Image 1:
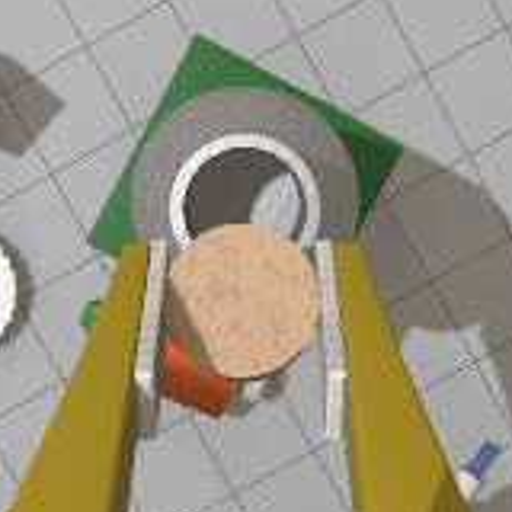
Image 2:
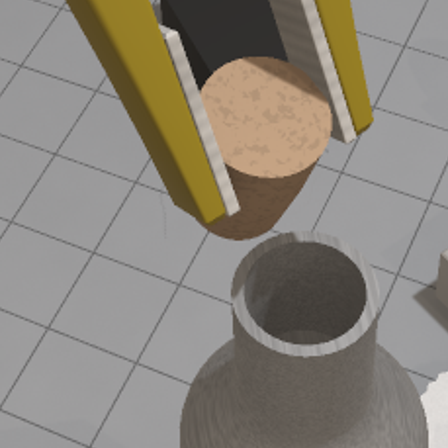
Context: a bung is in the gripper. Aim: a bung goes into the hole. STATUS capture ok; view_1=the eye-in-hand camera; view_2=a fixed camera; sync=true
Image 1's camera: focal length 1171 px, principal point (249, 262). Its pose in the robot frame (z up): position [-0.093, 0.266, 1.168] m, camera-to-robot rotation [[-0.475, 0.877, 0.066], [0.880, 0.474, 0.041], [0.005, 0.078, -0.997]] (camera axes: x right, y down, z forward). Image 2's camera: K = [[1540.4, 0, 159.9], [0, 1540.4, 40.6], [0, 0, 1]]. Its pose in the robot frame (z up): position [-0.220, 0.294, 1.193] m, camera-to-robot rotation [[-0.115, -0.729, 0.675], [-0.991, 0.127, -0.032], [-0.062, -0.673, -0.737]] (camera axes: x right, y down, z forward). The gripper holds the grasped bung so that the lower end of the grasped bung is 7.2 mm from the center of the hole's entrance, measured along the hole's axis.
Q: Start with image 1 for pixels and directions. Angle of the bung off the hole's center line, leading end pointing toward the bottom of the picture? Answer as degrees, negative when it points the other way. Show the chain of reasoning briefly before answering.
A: Leading end at (246, 328)
20 mm back along its center line: (242, 307)
If it were straight, that would be at (247, 348)
The difference has a component of 39.7 px toward the top of the picture
At about 7.45 px/mm, that's 39.7 / 7.45 = 5.3 mm
Its tail end leans asin(5.3 / 20) = 15° that way, so its leading end points toward the bottom of the picture
Answer: 15
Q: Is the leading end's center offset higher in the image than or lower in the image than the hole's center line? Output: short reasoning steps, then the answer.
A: Leading end at (246, 328), hole at (244, 209)
Gap along the axis ≈ 7.2 mm
Pushed straight in, it lands at (246, 321)
Its miss has a component of 112.6 px toward the bottom of the picture
Scale that way ≈ 6.4 px/mm
Offset = 112.6 / 6.4 = 17.6 mm
Answer: lower
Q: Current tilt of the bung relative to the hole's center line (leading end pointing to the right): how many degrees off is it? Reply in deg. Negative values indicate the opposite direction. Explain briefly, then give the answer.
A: Leading end at (246, 328)
20 mm back along its center line: (242, 307)
If it were straight, that would be at (247, 348)
The difference has a component of 4.4 px to the left
At about 7.51 px/mm, that's 4.4 / 7.51 = 0.6 mm
Its tail end leans asin(0.6 / 20) = 2° that way, so its leading end points to the right
Answer: 2
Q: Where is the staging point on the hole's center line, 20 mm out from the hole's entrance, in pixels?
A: (245, 213)
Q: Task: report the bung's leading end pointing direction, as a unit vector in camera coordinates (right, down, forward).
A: [0.02, 0.19, 0.98]
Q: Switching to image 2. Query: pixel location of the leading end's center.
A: (235, 193)
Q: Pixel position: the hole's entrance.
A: (305, 291)
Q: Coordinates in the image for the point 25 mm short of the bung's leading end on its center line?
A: (262, 121)
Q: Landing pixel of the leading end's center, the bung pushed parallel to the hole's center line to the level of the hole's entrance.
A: (236, 220)
